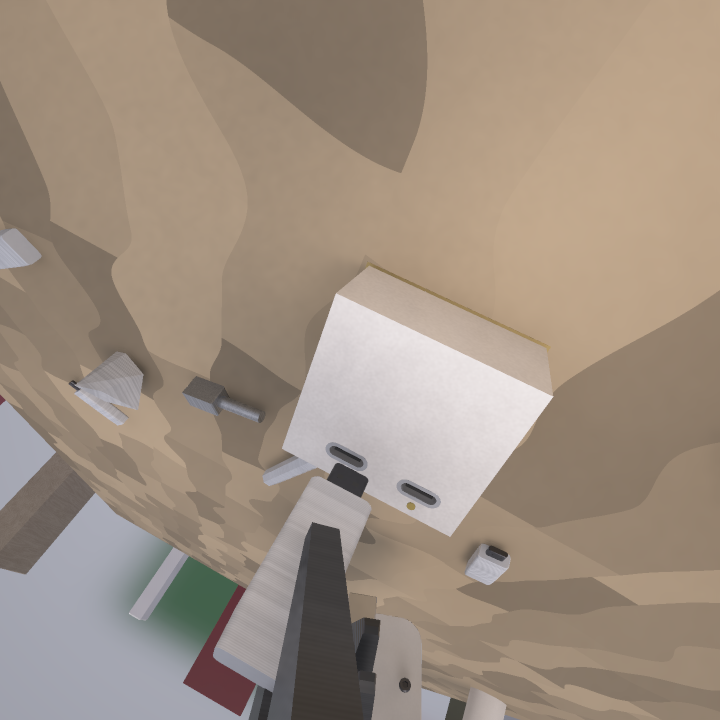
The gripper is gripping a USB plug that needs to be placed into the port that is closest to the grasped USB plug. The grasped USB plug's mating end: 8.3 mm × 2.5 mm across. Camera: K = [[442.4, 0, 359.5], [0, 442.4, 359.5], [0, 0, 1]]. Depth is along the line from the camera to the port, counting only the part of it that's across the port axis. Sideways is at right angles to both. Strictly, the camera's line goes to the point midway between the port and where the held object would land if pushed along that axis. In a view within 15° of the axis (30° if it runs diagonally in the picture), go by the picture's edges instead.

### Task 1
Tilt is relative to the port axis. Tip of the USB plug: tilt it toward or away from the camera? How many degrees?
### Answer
Away, 9°

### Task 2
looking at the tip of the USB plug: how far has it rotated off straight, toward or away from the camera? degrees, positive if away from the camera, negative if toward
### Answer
-9°

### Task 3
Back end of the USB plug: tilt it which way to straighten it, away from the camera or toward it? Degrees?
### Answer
Toward the camera, 9°

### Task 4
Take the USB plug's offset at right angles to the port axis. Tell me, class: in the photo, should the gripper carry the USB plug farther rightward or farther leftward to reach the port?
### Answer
It should carry it farther leftward.
